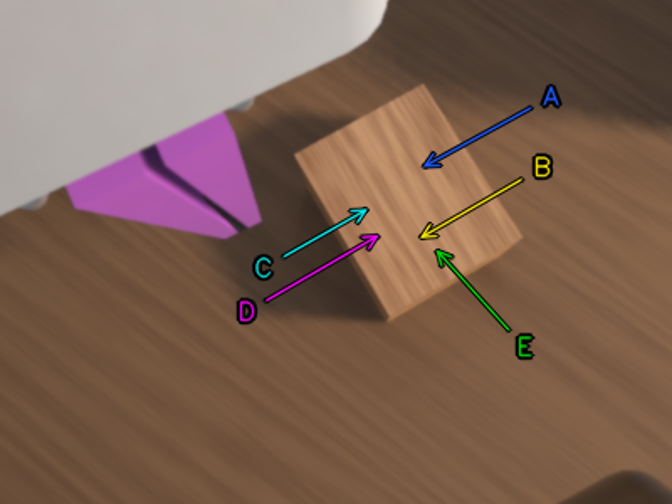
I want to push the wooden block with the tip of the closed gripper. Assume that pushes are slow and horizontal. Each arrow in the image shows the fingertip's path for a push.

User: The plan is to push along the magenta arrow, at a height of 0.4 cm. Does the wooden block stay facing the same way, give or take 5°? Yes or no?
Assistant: Yes

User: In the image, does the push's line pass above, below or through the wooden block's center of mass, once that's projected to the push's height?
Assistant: Through it

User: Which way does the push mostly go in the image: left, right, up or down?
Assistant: right
